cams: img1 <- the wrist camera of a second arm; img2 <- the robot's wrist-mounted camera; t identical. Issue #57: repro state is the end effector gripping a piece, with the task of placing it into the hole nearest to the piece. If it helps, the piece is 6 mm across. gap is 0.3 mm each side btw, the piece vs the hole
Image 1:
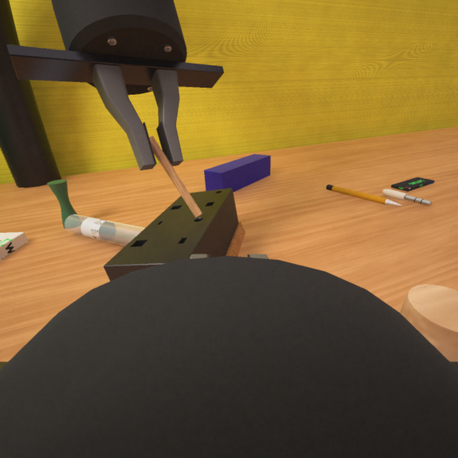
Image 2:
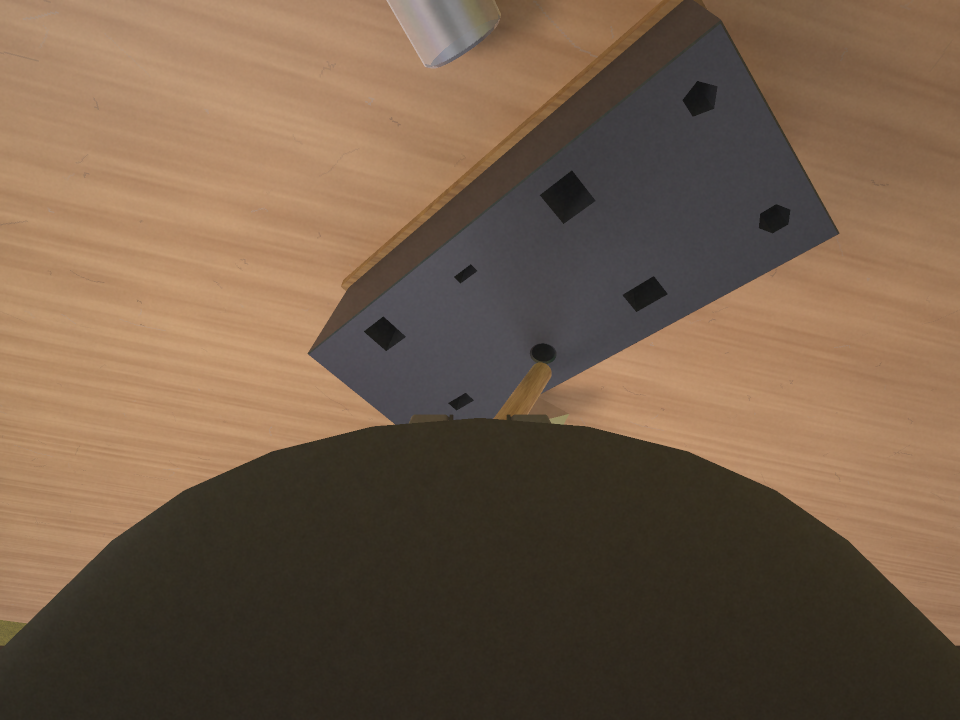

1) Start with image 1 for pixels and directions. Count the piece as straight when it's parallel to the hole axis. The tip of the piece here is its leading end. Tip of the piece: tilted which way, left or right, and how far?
18° to the right
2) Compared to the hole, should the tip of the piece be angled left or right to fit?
Left.
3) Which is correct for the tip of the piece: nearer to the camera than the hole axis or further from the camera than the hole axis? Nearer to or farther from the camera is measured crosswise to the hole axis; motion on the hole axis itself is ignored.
Nearer
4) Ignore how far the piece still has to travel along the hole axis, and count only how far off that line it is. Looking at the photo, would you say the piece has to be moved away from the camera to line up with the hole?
Yes
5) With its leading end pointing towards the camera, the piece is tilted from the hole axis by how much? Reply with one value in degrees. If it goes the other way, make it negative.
12
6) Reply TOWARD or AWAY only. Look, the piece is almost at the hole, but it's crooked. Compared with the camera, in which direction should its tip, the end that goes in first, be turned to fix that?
AWAY
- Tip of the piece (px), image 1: [198, 215]
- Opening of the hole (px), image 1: [198, 219]
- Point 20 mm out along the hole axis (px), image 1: [191, 194]
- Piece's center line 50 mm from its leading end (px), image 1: [160, 155]
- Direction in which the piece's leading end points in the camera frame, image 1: [0.51, 0.83, 0.24]
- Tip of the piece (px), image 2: [541, 372]
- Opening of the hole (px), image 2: [543, 353]
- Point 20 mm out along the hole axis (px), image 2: [539, 401]
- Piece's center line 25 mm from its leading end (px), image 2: [517, 407]
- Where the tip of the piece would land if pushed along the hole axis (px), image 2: [542, 362]
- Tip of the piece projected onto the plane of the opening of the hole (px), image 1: [200, 220]
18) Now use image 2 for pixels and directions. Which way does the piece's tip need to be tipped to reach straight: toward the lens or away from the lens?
Toward the lens, by 19°.
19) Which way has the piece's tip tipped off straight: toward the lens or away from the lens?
Away from the lens, by 19°.
